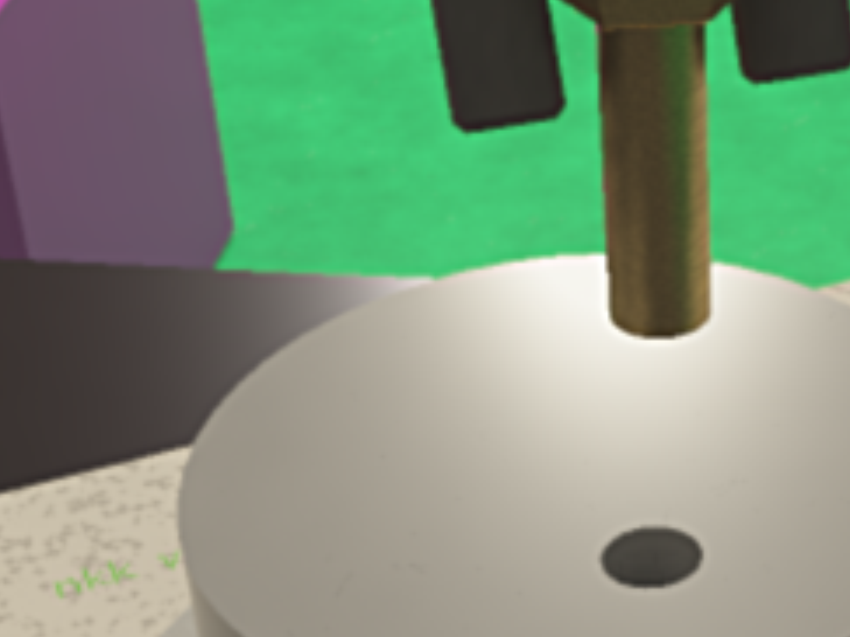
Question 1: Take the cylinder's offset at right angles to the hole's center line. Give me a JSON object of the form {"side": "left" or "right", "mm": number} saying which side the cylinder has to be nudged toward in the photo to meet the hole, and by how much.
{"side": "left", "mm": 3.3}
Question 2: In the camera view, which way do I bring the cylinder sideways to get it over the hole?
To the left
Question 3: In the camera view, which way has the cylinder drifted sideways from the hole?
To the right
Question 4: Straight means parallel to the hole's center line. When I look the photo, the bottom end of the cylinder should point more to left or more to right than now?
right
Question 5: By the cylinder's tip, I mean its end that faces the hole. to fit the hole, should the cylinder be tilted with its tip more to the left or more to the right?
right
